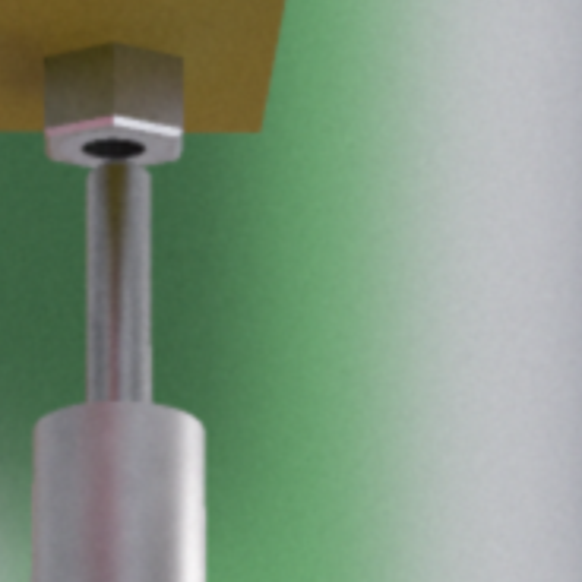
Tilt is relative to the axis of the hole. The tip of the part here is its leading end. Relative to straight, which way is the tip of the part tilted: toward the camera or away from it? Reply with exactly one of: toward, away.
away
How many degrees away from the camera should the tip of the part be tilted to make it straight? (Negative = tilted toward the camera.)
-9°
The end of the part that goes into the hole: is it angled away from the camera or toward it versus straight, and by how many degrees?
Away from the camera, 9°
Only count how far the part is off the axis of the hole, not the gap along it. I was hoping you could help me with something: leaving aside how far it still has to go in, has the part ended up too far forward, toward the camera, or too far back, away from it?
forward
